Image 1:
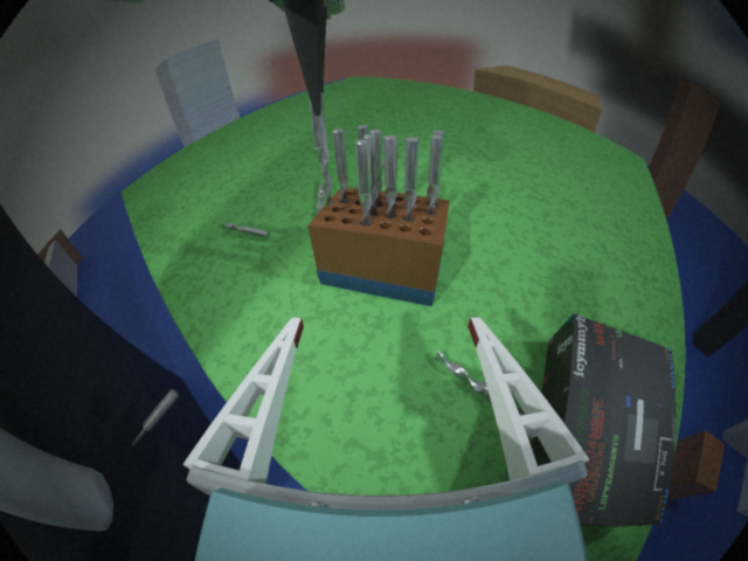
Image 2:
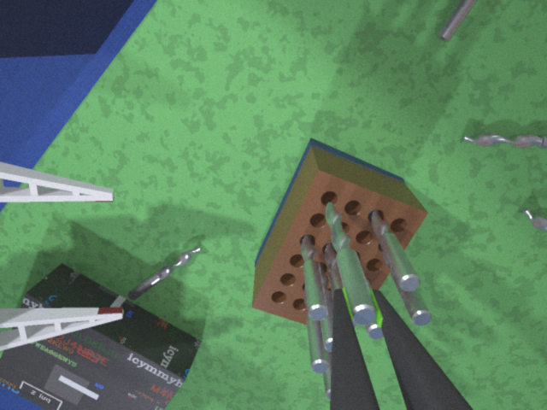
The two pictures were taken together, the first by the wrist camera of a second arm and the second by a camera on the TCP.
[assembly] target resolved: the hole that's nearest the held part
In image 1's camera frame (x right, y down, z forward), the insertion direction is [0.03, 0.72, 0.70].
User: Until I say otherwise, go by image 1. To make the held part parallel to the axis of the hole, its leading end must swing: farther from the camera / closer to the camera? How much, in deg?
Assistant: closer, 0.1 degrees
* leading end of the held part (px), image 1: (328,204)
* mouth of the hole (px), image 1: (330,218)
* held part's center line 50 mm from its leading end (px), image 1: (321,146)
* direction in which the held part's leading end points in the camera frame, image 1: [0.03, 0.71, 0.70]
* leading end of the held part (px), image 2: (332,209)
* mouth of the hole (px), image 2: (329,199)
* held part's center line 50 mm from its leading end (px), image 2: (346,256)
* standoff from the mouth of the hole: 13.3 mm
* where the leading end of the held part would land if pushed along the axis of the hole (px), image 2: (329,199)
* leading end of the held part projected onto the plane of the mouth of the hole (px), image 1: (330,218)

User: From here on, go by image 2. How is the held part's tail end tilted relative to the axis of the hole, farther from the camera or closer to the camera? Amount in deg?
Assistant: closer, 0.1 degrees

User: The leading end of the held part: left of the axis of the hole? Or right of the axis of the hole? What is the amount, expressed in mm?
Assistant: 0.0 mm
